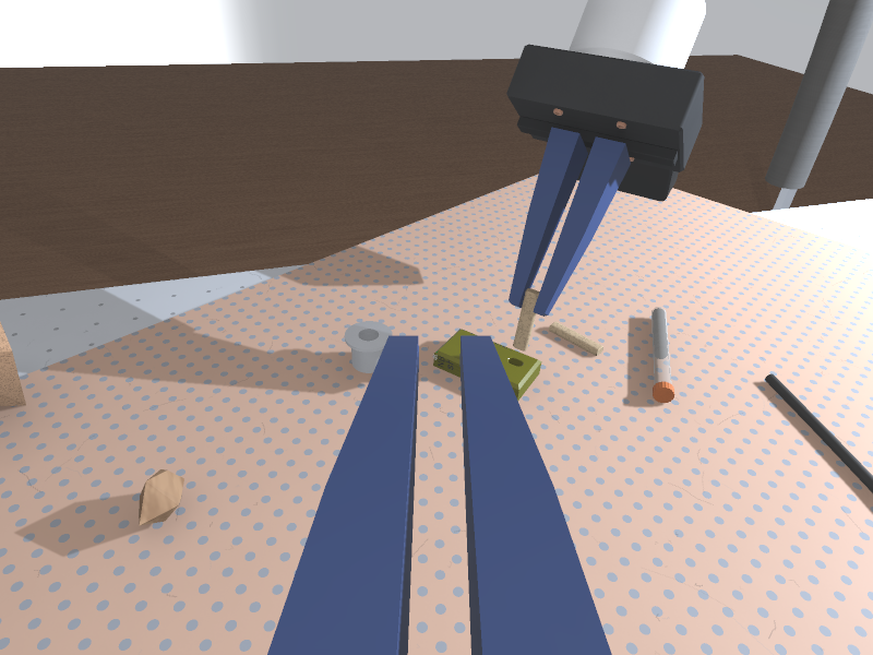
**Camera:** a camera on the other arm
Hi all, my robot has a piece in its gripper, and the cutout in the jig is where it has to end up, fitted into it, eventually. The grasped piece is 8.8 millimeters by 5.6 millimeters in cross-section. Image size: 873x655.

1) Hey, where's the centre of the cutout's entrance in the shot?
(515, 361)

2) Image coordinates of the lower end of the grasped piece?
(520, 347)

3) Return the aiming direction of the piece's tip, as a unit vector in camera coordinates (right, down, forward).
[-0.13, 0.85, 0.51]

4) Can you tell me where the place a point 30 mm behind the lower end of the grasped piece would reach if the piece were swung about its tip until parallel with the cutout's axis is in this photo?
(527, 304)

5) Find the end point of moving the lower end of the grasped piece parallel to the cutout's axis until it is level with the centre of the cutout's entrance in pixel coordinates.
(518, 358)

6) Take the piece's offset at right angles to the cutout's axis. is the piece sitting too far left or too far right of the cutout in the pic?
too far right

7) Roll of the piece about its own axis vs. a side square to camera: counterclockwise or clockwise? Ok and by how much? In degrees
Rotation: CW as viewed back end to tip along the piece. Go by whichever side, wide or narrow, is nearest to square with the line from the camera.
Unclear from this view: probably between 39° clockwise and 11° clockwise. I'd look again from closer, or from another side.

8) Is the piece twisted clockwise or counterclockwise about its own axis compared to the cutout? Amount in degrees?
Can't tell exactly from this view: probably between 14° clockwise and 14° counterclockwise. A closer look or another angle would help.

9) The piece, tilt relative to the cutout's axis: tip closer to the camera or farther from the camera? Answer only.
Closer

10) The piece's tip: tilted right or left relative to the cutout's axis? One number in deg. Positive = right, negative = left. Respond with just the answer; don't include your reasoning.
-4

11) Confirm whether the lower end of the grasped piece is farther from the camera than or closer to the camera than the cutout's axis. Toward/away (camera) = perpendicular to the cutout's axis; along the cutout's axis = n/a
Farther

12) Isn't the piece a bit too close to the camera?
No
